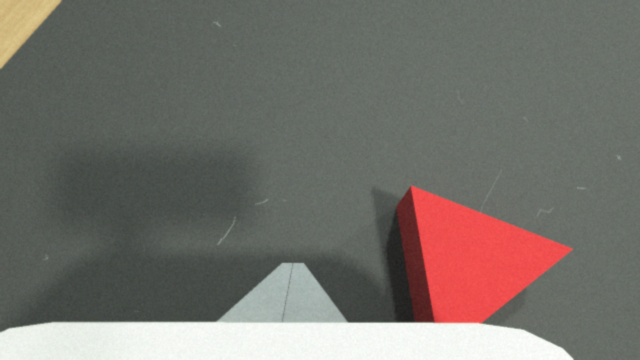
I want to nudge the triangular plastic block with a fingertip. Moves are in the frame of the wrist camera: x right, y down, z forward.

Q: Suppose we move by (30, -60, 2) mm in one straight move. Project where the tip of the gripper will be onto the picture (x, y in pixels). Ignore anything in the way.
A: (383, 96)

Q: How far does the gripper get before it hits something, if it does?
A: All the way
